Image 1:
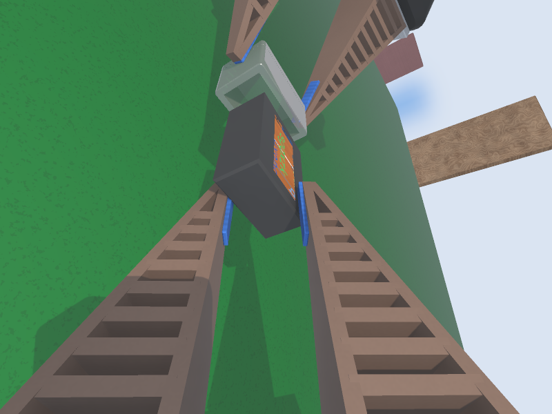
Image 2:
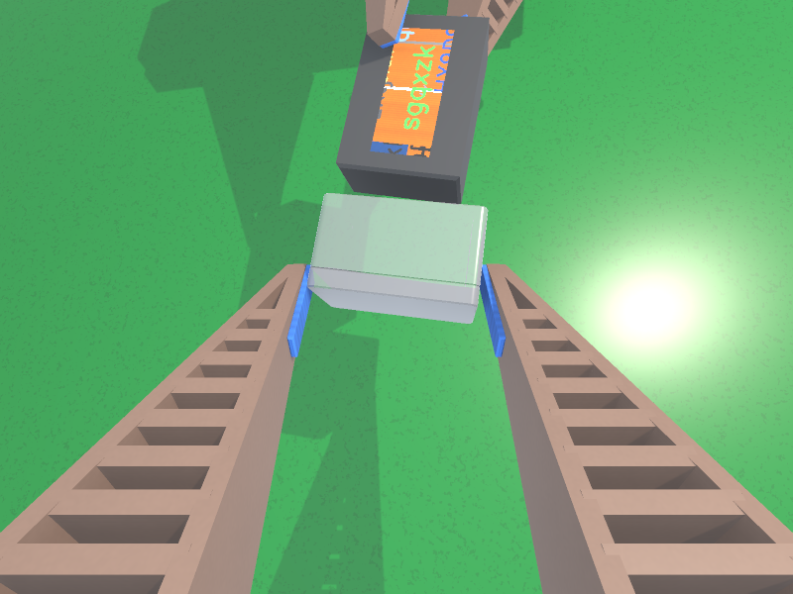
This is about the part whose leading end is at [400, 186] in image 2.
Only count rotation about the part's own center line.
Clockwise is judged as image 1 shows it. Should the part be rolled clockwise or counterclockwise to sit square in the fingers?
Clockwise

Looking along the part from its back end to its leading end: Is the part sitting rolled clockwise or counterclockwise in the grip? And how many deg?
Counterclockwise, 31°

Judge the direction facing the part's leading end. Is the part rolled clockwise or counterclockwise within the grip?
Clockwise

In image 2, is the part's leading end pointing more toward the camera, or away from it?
Toward
